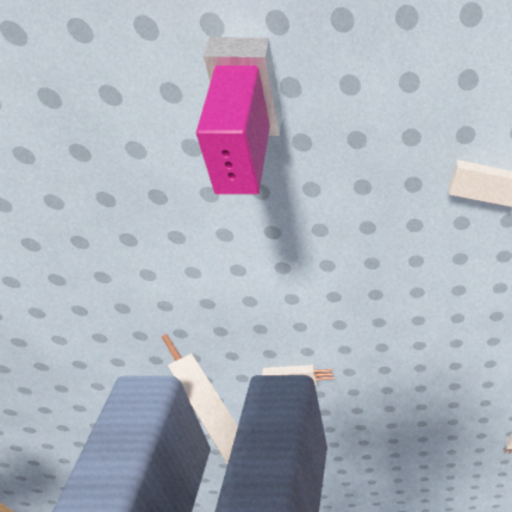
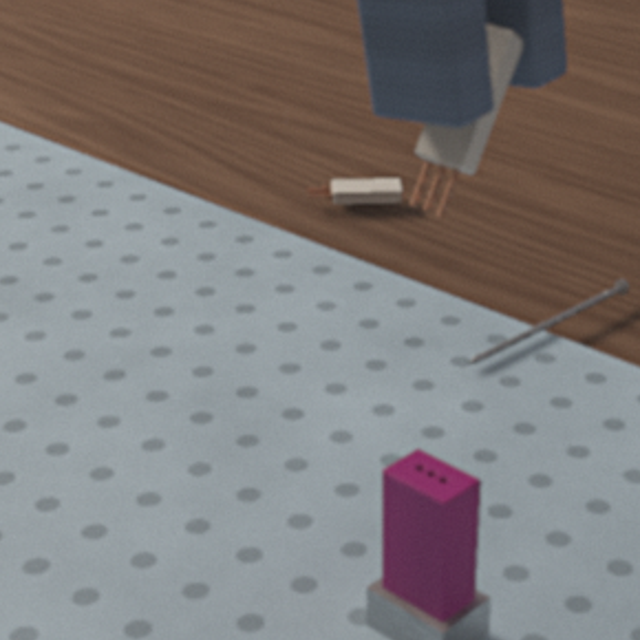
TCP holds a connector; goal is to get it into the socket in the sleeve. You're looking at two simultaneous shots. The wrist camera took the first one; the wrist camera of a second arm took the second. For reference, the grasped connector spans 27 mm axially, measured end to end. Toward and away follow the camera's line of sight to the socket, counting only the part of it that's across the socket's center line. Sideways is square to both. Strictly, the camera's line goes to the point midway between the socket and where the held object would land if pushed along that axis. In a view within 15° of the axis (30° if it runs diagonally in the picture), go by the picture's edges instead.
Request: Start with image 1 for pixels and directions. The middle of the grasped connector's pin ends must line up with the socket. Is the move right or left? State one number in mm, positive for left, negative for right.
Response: -2.5

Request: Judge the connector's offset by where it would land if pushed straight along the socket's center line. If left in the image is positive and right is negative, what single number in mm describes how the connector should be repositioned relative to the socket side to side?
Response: -2.5 mm

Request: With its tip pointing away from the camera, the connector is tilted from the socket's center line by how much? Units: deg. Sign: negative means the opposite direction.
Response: 16

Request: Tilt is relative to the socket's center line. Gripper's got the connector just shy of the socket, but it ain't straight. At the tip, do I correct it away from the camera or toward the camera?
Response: Toward

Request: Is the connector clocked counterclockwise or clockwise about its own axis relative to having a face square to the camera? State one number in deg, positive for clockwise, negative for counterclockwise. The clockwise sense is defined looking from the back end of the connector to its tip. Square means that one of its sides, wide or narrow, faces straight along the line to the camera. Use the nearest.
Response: 2

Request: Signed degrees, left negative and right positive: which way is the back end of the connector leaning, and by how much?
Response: +29°

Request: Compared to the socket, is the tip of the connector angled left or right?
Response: Left.
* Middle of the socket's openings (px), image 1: (228,165)
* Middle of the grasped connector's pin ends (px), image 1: (170,347)
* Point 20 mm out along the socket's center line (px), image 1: (214,230)
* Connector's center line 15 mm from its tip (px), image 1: (211,412)
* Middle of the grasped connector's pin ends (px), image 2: (426,211)
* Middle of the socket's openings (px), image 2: (431,473)
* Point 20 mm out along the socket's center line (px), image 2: (434,368)
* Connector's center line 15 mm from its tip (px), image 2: (464,110)
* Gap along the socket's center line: 47.3 mm
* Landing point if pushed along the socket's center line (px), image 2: (420,480)
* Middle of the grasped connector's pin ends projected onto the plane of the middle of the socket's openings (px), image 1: (215,165)

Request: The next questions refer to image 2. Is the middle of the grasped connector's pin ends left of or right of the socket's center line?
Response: Left

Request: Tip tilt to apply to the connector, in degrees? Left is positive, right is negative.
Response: -20°

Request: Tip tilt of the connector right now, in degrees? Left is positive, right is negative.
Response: +20°

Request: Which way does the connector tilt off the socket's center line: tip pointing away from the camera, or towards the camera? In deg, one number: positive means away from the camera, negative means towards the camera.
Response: -27

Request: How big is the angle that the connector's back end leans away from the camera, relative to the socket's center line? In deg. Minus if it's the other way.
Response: 27
